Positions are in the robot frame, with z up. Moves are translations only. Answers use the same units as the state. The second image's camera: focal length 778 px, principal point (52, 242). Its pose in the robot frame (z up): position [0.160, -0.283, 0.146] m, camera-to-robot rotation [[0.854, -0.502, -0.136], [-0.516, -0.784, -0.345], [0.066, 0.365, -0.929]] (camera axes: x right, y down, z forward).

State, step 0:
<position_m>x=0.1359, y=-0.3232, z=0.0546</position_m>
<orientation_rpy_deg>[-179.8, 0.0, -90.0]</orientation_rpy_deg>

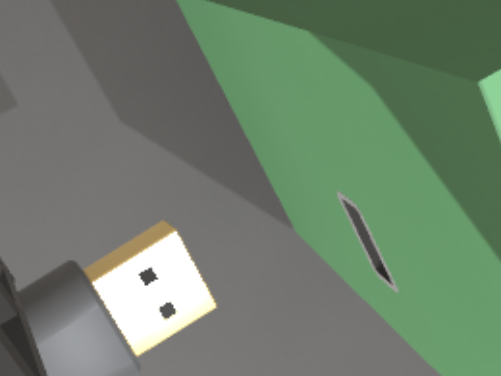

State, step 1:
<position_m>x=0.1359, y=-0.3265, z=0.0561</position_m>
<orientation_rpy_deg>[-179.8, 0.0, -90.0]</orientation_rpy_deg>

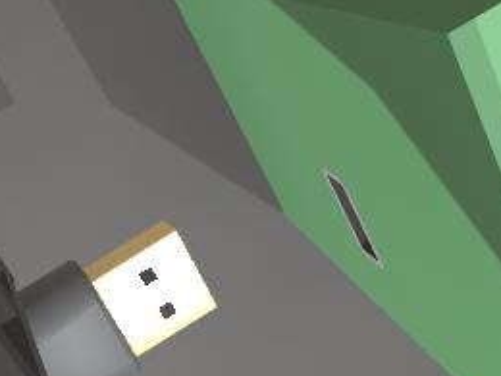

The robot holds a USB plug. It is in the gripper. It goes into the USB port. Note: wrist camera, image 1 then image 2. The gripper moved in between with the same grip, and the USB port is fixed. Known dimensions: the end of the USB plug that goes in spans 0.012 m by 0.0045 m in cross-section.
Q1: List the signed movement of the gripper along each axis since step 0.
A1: x=0.0000, y=-0.0033, z=0.0015
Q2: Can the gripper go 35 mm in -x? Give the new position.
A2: x=0.1009, y=-0.3265, z=0.0561
